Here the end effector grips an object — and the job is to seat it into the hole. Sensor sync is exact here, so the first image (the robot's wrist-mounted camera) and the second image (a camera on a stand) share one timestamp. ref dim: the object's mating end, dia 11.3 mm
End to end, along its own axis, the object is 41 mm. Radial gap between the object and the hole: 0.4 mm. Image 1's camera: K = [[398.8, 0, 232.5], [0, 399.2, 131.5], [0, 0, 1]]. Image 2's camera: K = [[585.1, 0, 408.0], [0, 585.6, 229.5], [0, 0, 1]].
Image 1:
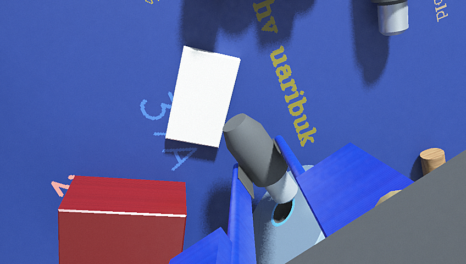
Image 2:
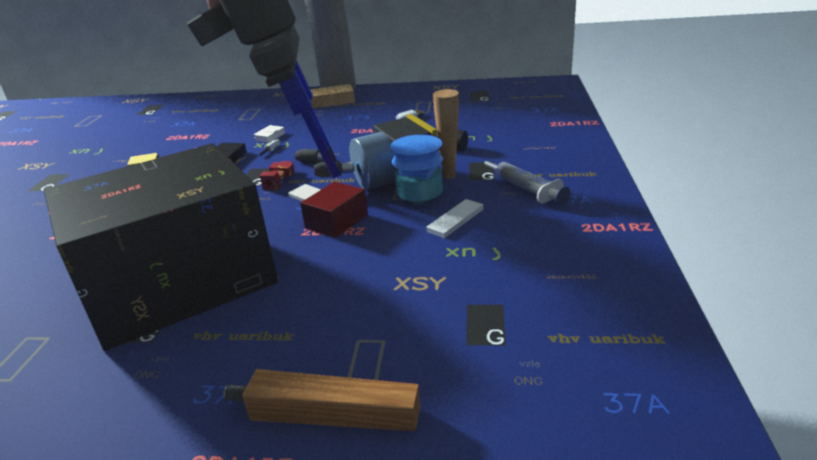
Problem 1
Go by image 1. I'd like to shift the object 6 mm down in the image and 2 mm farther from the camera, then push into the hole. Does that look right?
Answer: No. Swing the object's back end 18 deg down in the image and 8 deg farther from the camera, pivoting on its tip. Then make that move, and push it straight in.

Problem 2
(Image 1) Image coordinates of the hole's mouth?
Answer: (282,210)

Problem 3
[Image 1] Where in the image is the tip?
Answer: (287,195)

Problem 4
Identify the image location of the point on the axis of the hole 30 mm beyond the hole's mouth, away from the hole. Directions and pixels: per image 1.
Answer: (226,175)

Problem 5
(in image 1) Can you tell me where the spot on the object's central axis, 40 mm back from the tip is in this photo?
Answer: (235,124)

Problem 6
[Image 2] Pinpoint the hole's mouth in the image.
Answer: (359,168)

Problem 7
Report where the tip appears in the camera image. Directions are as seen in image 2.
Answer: (354,167)

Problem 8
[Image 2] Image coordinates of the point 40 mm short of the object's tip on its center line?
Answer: (315,170)

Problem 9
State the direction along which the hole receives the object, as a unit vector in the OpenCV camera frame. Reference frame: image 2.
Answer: [0.89, -0.28, 0.35]

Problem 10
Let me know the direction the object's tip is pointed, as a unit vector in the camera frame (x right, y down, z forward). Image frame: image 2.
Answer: [0.99, -0.10, 0.09]

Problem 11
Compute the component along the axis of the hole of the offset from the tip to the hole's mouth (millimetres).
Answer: 3 mm

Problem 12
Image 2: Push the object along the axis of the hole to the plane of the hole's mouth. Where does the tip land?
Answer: (356,166)

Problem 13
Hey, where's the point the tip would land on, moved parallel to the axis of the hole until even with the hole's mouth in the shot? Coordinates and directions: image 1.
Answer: (292,198)

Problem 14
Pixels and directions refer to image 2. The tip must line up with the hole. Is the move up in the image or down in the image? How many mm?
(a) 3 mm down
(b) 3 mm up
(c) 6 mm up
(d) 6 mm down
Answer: a
